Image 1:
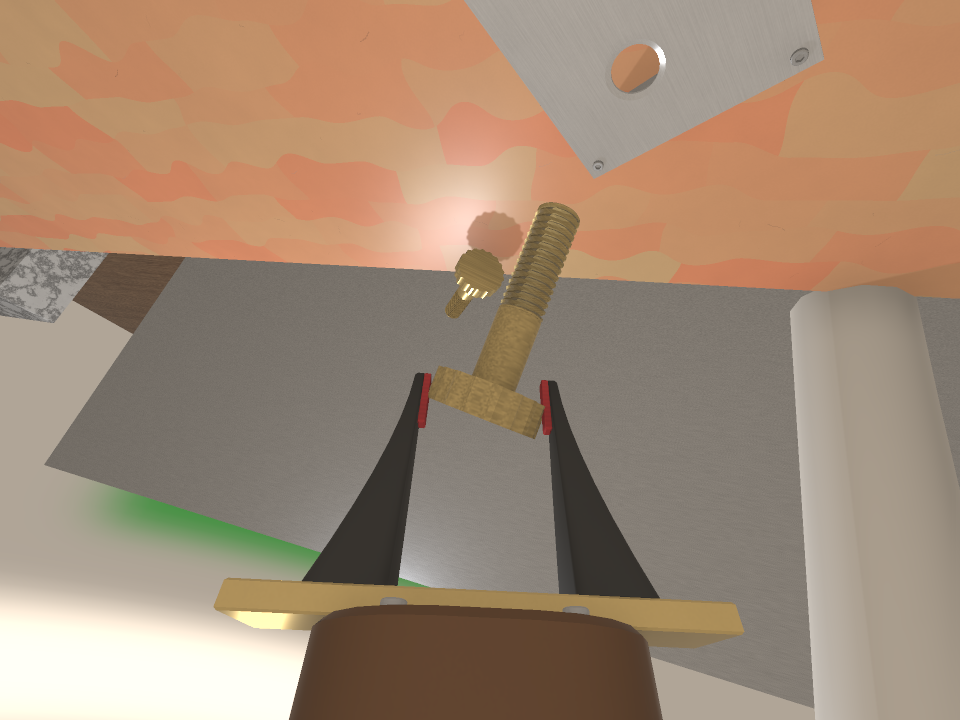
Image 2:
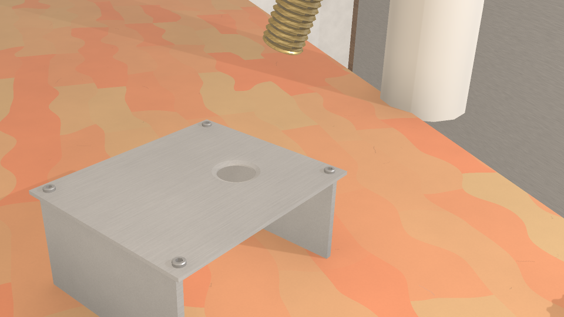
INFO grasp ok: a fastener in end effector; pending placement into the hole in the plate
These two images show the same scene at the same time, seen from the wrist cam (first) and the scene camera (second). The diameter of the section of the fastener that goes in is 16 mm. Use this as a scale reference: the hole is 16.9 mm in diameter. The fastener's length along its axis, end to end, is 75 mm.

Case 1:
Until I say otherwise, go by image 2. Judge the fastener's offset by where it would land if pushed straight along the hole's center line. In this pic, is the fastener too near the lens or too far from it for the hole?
Too near
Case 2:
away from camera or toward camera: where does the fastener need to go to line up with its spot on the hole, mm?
away from camera, 13.5 mm
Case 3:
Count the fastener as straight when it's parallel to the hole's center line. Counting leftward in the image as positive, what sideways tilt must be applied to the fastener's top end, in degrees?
18°
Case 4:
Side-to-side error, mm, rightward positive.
17.1 mm
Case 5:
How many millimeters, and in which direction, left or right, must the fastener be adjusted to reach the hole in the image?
17.1 mm, left
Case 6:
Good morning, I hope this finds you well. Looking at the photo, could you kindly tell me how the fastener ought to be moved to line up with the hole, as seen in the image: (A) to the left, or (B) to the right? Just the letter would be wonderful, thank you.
A
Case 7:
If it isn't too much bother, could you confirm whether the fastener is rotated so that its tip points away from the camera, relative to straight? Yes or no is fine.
Yes
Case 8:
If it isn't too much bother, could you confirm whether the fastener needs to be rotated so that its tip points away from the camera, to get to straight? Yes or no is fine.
No
